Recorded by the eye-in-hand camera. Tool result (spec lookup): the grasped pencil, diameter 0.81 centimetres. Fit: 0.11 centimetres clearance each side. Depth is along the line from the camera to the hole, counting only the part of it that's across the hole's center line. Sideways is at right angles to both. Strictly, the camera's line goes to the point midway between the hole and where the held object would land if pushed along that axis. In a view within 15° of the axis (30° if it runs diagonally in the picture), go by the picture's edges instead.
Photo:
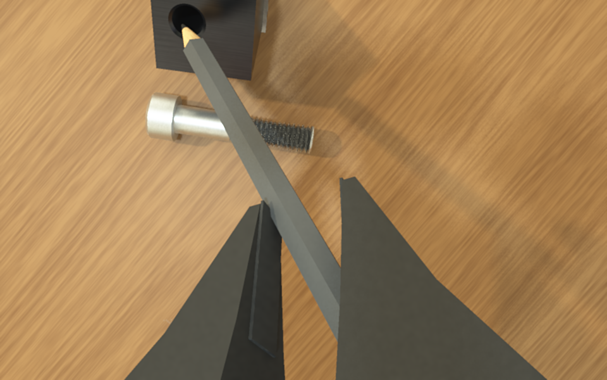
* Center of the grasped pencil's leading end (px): (182, 25)
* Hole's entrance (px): (187, 22)
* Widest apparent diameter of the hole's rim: 34 px
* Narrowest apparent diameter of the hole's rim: 28 px
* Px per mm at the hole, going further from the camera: 2.8
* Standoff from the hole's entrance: 1.4 mm
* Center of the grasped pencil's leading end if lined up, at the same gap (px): (186, 24)
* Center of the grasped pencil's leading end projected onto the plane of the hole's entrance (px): (183, 23)

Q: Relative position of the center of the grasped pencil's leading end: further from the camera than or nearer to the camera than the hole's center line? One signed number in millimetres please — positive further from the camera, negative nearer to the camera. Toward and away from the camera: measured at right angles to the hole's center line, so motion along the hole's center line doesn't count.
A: 1.0

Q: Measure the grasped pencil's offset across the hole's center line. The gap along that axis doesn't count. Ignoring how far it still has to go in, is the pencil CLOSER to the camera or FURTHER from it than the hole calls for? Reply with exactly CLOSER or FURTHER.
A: FURTHER
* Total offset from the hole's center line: 1.3 mm
